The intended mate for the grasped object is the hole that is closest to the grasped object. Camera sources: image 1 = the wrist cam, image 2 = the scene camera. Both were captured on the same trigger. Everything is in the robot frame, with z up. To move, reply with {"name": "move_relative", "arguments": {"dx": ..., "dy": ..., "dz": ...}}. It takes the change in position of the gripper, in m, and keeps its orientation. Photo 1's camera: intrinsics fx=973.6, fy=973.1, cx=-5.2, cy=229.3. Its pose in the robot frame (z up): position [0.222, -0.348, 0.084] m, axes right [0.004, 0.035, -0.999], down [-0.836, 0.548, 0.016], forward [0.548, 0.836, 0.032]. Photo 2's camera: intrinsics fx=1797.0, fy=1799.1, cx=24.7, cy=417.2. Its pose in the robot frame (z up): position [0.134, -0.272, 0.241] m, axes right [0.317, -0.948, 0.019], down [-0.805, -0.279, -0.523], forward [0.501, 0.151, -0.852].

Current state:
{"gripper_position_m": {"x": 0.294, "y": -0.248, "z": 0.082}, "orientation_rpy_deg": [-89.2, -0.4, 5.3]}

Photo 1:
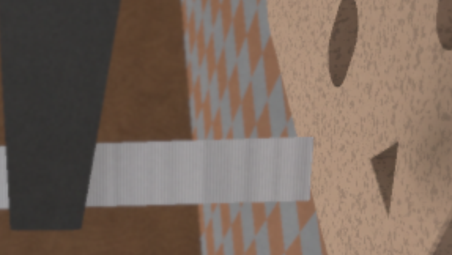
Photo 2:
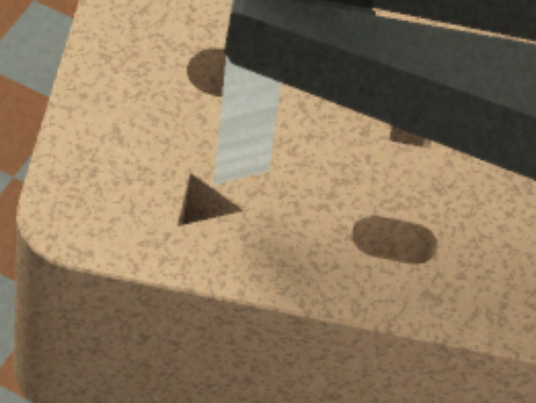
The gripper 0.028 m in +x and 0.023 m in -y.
{"name": "move_relative", "arguments": {"dx": 0.028, "dy": -0.023, "dz": 0.000}}

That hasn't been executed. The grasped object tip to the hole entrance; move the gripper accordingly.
{"name": "move_relative", "arguments": {"dx": 0.001, "dy": 0.004, "dz": -0.011}}
